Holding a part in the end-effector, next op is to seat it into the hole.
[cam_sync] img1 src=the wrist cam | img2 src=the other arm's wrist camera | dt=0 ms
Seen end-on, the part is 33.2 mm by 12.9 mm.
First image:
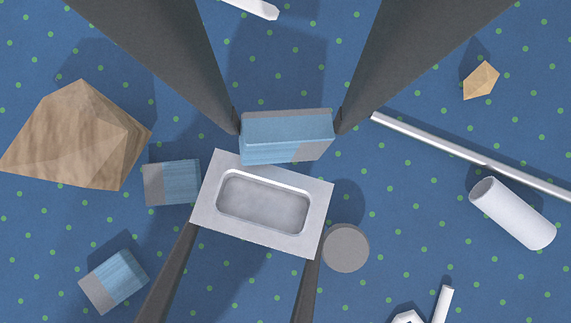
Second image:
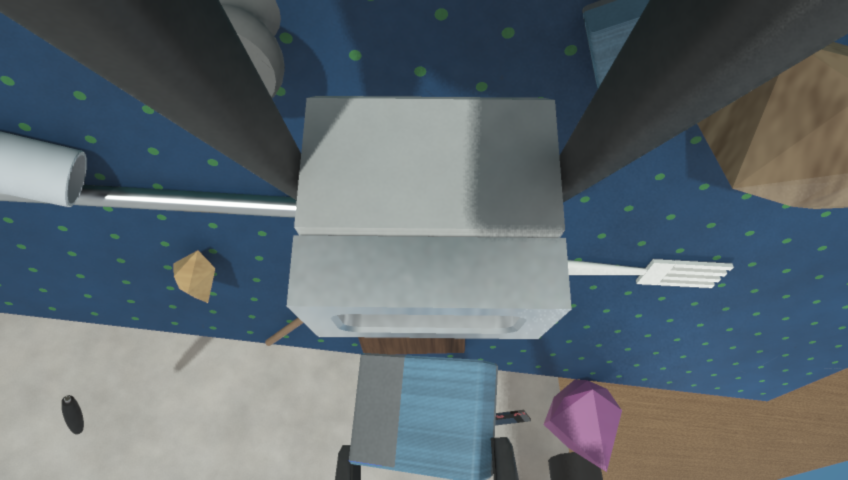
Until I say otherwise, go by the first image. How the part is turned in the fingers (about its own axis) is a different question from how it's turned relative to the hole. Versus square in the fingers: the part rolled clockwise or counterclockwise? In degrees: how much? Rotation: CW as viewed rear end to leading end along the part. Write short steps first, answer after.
Across its leading end, its midline runs from x=241, y=151 to x=316, y=146
Square in the fingers, that would run from x=240, y=146 to x=316, y=150
So it's rolled about 7° counterclockwise
Answer: 7° counterclockwise

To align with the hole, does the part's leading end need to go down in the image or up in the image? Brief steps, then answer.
Leading end at x=279, y=148, hole at x=263, y=202
Gap along the axis ≈ 3.9 mm
Pushed straight in, it lands at x=278, y=151
Its miss has a component of 51.5 px up in the image
Scale that way ≈ 2.32 px/mm
Offset = 51.5 / 2.32 = 22.2 mm
Answer: down

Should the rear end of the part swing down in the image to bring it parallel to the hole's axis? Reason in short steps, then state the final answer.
Leading end at x=279, y=148
20 mm back along its center line: x=286, y=132
If it were straight, that would be at x=281, y=134
The difference has a component of 3.0 px up in the image
At about 2.59 px/mm, that's 3.0 / 2.59 = 1.2 mm
Its rear end leans asin(1.2 / 20) = 3° that way, so its leading end points down in the image
Answer: yes

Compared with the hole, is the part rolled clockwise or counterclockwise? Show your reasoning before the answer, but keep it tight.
Across its leading end, its midline runs from x=241, y=151 to x=316, y=146
Matched to the hole, that would run from x=242, y=136 to x=315, y=160
So it's rolled about 23° counterclockwise
Answer: counterclockwise

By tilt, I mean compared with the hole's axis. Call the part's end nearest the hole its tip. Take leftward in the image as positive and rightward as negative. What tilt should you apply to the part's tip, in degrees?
-5°

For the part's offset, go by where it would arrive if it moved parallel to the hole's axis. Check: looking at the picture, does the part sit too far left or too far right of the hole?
Too far right

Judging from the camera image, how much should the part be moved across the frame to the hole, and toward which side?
6.4 mm toward the left

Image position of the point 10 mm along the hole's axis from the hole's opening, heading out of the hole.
x=263, y=199

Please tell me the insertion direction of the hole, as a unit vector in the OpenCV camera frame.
[-0.06, 0.23, 0.97]

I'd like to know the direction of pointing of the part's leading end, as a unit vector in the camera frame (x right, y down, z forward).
[-0.15, 0.28, 0.95]

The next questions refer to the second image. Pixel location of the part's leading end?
x=428, y=358

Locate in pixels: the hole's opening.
x=428, y=324

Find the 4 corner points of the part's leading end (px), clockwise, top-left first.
x=361, y=352, x=482, y=360, x=496, y=363, x=383, y=356

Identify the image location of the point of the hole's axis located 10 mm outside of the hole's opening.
x=427, y=372

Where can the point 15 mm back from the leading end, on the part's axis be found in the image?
x=423, y=420

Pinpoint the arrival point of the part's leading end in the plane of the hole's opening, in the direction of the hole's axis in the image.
x=428, y=342

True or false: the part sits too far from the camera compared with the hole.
True

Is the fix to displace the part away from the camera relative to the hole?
No
